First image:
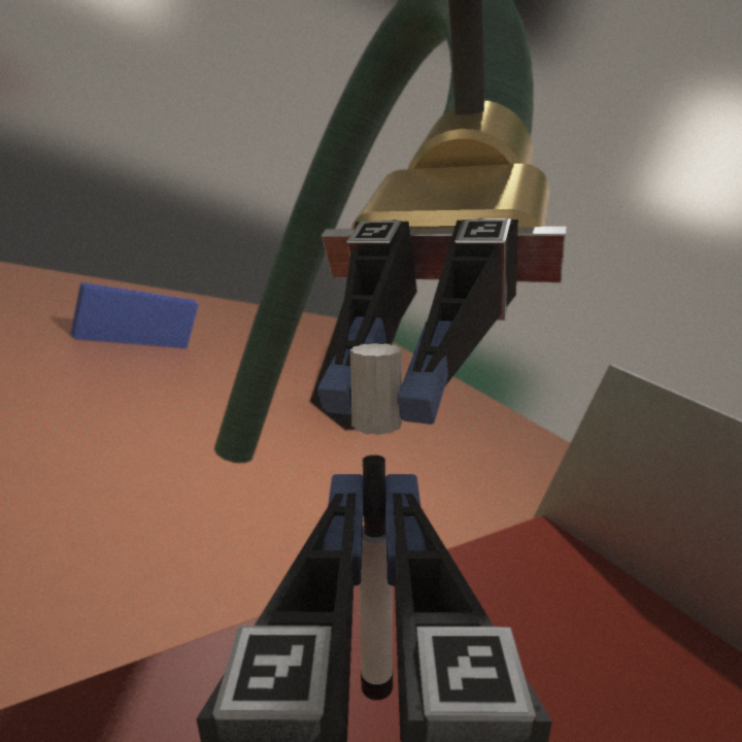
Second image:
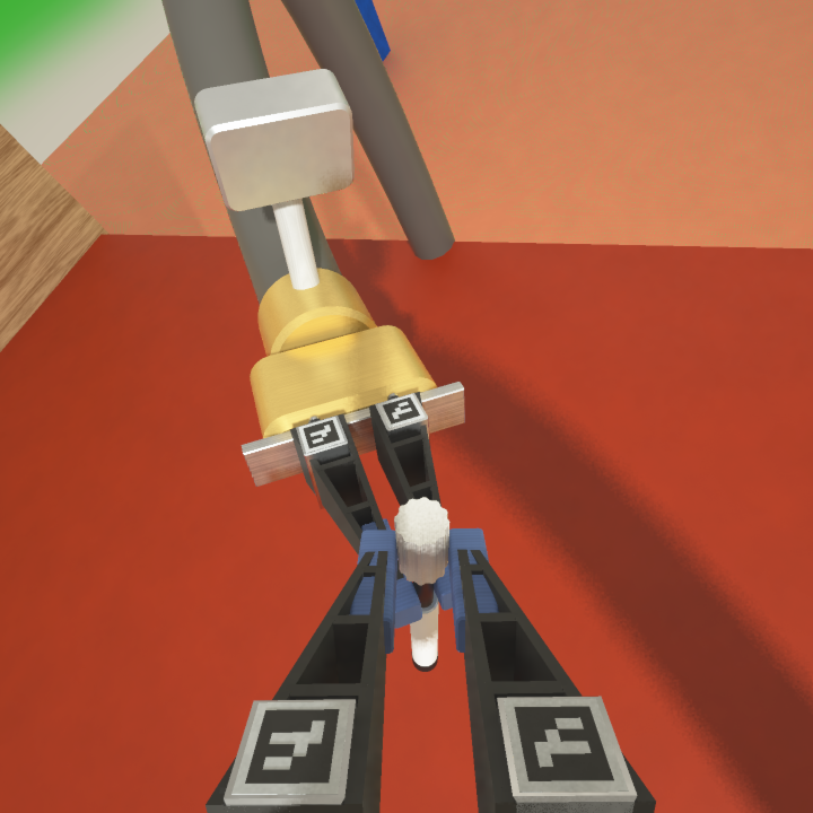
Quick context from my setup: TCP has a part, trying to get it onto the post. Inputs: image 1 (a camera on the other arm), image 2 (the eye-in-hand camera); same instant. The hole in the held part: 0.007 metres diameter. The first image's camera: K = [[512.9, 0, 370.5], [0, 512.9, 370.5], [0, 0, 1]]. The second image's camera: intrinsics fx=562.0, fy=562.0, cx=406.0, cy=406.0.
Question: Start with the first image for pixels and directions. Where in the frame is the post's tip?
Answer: (373, 459)
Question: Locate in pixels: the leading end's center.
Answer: (376, 425)
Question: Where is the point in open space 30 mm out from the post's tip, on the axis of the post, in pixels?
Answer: (372, 360)
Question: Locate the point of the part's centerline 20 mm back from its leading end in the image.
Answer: (376, 358)
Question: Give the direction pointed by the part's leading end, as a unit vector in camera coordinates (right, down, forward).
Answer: [0.01, 0.96, 0.28]
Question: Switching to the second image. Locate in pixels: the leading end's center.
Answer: (423, 561)
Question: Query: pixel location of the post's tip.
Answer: (422, 565)
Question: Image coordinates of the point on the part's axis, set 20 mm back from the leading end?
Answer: (422, 526)
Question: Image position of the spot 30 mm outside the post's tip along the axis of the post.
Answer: (421, 513)
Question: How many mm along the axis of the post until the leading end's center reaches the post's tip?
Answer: 9 mm
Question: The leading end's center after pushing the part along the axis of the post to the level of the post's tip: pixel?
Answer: (423, 576)
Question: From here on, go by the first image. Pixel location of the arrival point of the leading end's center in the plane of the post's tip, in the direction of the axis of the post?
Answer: (377, 454)
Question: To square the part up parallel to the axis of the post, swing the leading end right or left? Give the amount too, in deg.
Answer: right, 0.1°
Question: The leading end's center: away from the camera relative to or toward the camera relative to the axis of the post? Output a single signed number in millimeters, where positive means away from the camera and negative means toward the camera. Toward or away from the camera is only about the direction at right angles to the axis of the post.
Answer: 3
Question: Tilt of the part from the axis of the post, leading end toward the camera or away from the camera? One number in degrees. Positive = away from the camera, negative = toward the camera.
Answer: 0.0
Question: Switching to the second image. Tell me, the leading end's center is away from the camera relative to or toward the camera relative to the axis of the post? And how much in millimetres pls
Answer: toward, 3 mm
